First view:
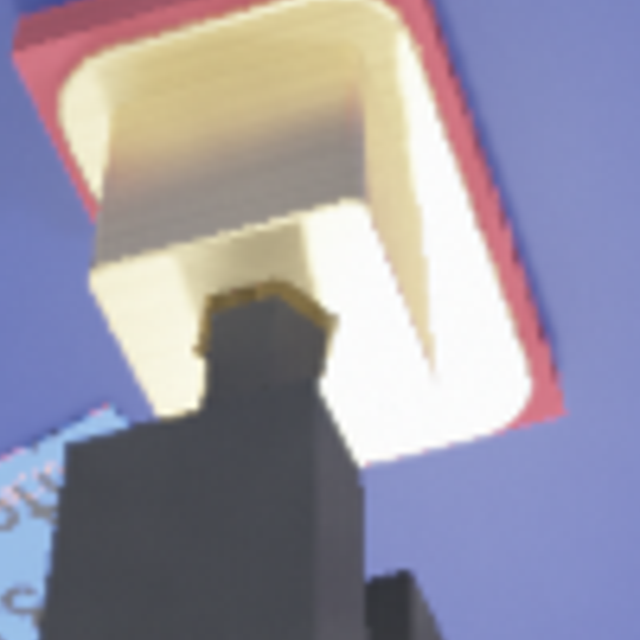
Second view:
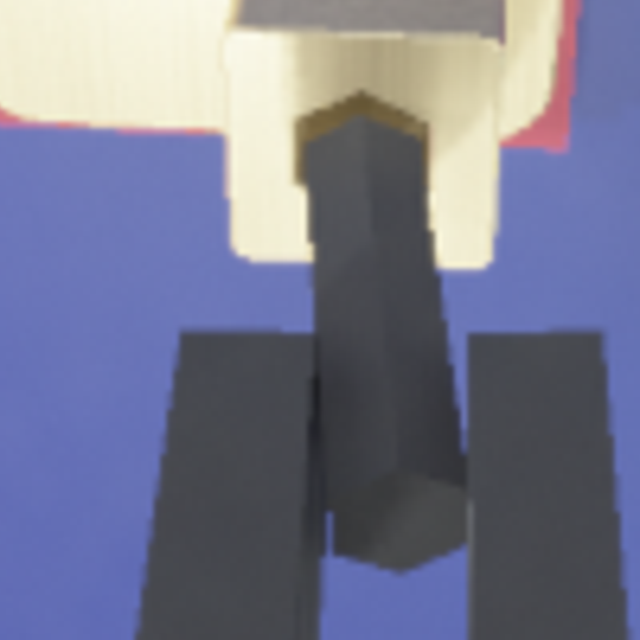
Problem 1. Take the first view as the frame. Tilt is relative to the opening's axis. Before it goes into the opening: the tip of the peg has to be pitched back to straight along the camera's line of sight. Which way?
Toward the lens
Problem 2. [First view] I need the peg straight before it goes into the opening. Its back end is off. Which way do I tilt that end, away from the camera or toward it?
Away from the camera.
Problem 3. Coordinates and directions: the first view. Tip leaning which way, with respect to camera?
Away from the camera.
